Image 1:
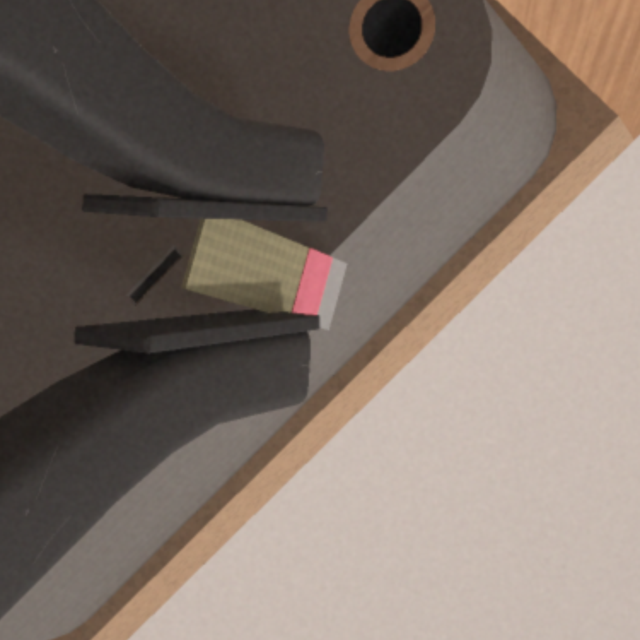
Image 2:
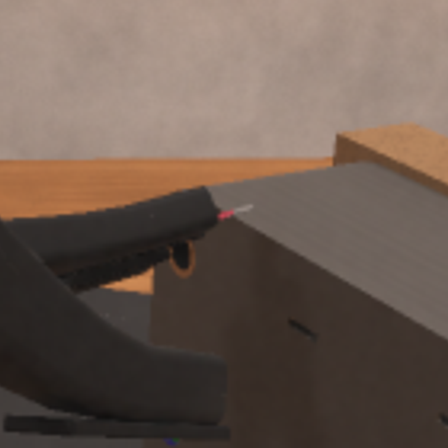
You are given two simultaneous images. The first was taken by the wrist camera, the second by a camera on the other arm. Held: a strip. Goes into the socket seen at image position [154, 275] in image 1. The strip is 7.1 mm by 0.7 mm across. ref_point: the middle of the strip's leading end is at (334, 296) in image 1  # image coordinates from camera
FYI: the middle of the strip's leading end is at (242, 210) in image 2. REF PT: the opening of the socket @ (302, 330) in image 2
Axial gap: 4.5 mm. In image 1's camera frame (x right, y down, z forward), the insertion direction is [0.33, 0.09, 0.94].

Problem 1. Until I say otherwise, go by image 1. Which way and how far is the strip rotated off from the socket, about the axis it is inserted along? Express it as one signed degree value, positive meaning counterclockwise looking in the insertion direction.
+31°

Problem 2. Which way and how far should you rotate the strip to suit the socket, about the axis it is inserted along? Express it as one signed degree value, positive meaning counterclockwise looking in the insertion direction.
-31°

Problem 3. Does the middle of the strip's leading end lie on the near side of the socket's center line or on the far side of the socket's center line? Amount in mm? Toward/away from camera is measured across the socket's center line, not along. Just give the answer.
Near side, 23 mm

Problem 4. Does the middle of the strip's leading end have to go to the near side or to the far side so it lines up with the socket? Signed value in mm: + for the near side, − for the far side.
-23

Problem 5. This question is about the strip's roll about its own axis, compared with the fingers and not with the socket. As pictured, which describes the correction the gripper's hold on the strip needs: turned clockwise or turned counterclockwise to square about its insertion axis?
It needs to be turned counterclockwise.

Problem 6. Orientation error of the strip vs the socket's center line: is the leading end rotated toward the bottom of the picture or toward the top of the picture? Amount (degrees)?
Down, 4°

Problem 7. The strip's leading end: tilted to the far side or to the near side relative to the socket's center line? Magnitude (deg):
Near side, 5°
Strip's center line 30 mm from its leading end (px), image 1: (204, 250)
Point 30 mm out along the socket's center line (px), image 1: (19, 255)
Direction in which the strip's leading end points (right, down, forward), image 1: [0.40, 0.17, 0.90]
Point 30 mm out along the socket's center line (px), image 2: (156, 364)
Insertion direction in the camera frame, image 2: [0.83, -0.23, 0.51]
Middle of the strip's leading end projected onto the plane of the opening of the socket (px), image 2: (263, 206)
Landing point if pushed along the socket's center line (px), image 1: (347, 298)
